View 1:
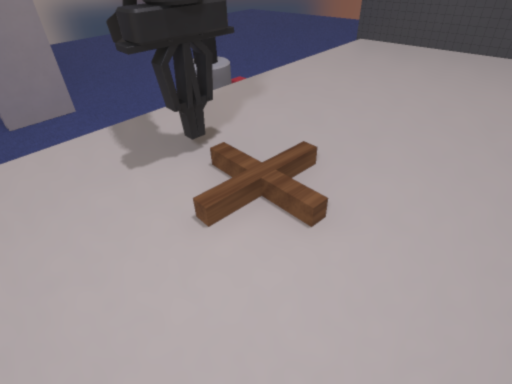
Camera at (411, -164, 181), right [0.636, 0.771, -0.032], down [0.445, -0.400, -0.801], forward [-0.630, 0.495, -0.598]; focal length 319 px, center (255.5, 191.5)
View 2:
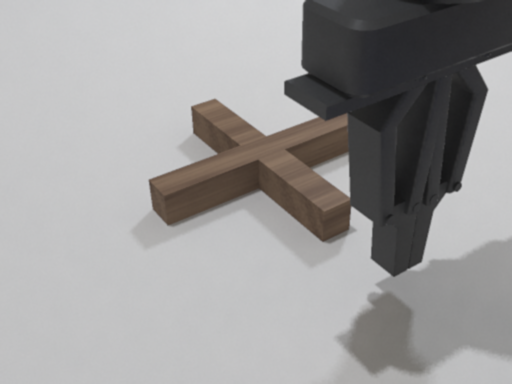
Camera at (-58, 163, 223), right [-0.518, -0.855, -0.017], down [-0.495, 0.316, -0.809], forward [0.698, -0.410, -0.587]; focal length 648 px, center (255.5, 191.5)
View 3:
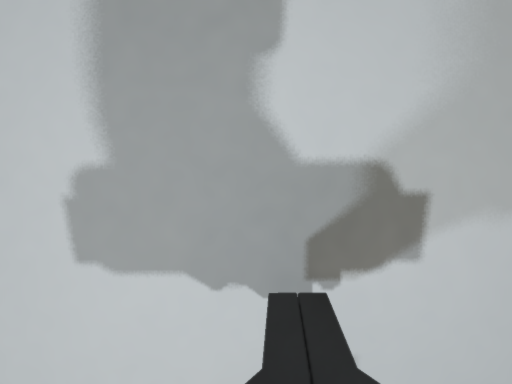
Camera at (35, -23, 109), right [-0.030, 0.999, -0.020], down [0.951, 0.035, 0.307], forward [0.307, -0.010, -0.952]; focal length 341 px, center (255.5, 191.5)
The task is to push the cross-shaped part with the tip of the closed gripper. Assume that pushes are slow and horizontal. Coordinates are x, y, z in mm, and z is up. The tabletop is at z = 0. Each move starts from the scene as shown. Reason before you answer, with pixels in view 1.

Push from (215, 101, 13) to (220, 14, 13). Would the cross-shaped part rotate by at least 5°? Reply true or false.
Center of mass: (261, 178)
Path: (332, 138) to (277, 169)
Looking along the push, its line passes 2 mm left of the center of mass.
That leaves almost no lever to turn it.
Answer: false

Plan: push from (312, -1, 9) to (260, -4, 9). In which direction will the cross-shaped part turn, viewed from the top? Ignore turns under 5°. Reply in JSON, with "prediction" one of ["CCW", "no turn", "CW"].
Center of mass: (261, 178)
Path: (343, 228) to (293, 199)
Looking along the push, its line passes 1 mm left of the center of mass.
That leaves almost no lever to turn it.
Answer: {"prediction": "no turn"}

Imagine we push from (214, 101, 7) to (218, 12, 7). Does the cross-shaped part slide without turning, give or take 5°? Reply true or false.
Center of mass: (261, 178)
Path: (330, 143) to (274, 174)
The line of the push goes through the center of mass.
That leaves almost no lever to turn it.
Answer: true

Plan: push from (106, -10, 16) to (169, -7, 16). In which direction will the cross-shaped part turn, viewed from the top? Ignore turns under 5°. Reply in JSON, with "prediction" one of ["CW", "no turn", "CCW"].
Center of mass: (261, 178)
Path: (195, 134) to (229, 154)
Looking along the push, its line passes 1 mm left of the center of mass.
That leaves almost no lever to turn it.
Answer: {"prediction": "no turn"}
